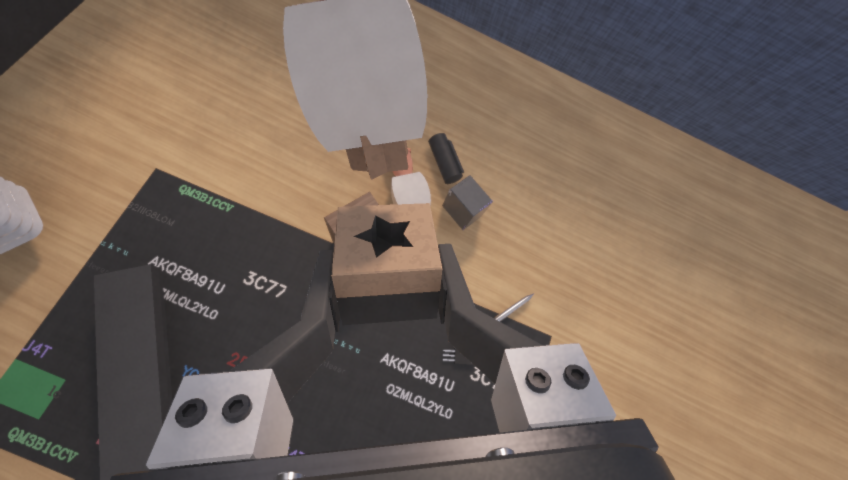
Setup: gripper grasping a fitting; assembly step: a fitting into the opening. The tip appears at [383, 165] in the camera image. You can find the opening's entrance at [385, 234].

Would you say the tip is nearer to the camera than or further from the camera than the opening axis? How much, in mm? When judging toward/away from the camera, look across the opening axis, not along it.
12.5 mm further
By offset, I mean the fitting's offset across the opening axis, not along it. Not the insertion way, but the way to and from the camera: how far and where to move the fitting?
12.5 mm closer to the camera
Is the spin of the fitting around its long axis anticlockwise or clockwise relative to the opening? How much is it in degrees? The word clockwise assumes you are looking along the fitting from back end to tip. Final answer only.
3° clockwise
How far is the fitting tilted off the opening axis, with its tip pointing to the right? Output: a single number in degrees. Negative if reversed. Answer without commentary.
+9
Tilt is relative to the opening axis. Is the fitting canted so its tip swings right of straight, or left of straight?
Right
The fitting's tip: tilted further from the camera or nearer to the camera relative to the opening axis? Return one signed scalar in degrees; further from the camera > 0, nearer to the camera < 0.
-10
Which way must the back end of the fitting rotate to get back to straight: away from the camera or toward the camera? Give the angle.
Toward the camera, 10°
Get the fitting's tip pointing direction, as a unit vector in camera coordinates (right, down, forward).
[0.14, 0.81, 0.57]
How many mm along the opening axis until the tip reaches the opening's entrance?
15.4 mm
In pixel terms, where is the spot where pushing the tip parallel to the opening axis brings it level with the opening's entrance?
[385, 207]
